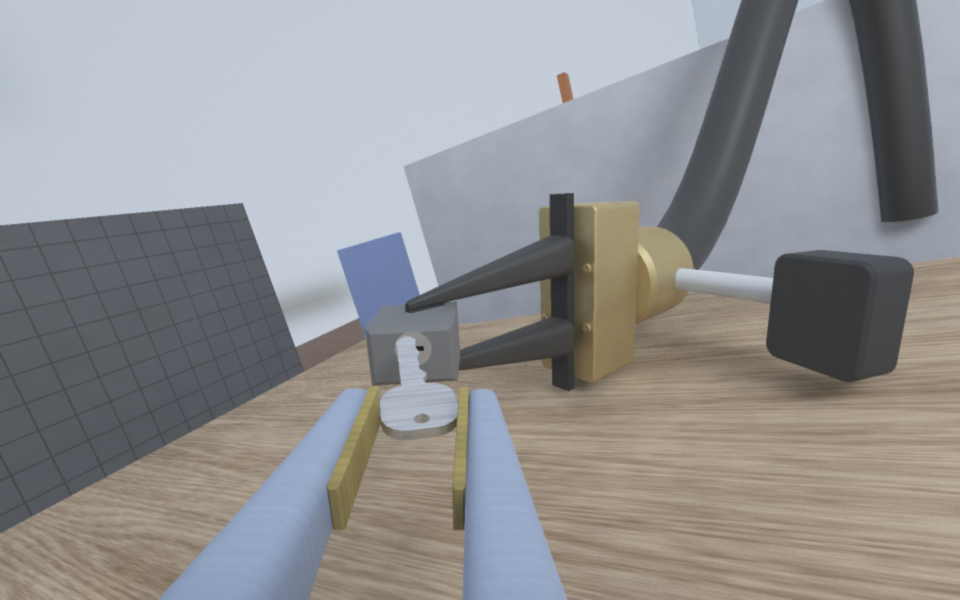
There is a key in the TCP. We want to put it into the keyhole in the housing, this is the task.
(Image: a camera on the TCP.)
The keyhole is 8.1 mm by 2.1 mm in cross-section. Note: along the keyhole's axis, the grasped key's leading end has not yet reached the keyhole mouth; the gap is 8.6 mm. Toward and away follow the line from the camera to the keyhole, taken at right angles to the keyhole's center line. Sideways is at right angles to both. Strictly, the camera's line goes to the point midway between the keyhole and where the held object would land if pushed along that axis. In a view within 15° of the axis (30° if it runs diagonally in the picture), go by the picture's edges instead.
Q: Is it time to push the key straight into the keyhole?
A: No. Tilt the key's back end 14° left and 2° to the near side, pivoting on its leading end. Turn it 4° counterclockwise, as seen from its back end. Shift the key 3.5 mm right and 6.0 mm to the far side. Then push it straight in.
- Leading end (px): [407, 338]
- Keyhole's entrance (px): [413, 348]
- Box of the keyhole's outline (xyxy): [402, 345, 424, 352]
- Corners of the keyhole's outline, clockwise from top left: [402, 346], [423, 345], [424, 350], [402, 352]
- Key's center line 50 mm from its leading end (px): [422, 427]
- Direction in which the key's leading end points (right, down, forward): [-0.23, -0.35, 0.91]
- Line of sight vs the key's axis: 26°
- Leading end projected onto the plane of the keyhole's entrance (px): [410, 331]
